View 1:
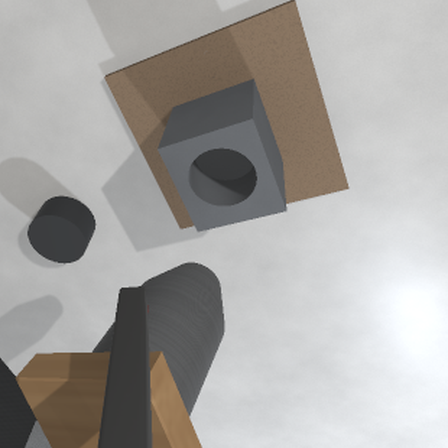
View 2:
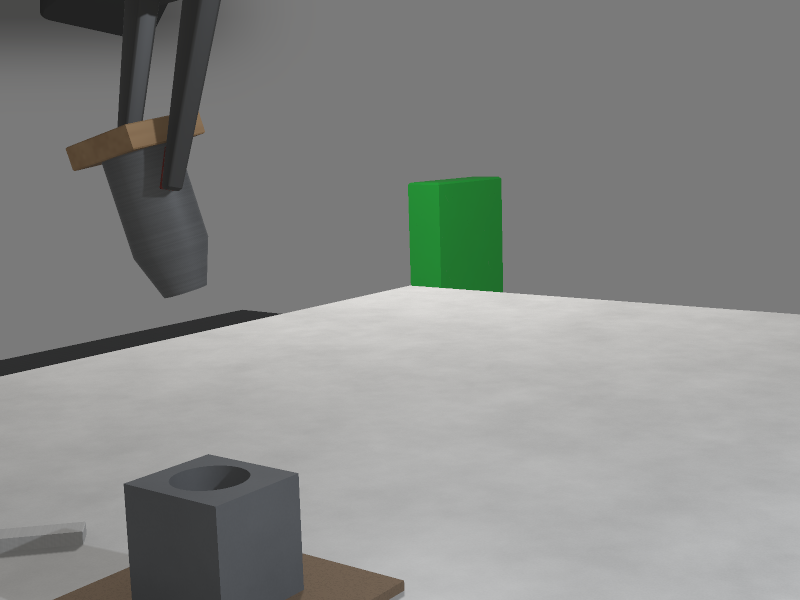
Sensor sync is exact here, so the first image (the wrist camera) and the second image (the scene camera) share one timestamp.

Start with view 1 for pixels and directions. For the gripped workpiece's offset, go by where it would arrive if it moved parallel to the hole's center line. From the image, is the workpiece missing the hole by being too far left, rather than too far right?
Yes
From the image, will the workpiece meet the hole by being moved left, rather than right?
No
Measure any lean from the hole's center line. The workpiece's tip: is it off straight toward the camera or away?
Away, by 7°.
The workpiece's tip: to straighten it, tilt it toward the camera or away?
Toward, by 7°.
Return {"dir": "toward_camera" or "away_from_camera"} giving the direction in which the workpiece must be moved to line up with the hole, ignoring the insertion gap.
{"dir": "away_from_camera"}
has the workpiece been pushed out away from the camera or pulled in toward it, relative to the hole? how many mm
pulled in toward the camera, 3.5 mm
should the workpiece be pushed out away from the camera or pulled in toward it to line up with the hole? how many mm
pushed out away from the camera, 3.5 mm
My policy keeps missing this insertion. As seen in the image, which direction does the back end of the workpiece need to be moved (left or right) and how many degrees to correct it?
Right, 13 degrees
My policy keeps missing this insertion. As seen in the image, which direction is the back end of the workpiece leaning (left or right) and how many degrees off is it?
Left, 13 degrees
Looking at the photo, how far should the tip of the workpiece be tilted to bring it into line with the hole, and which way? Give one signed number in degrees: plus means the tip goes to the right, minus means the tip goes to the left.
-13°
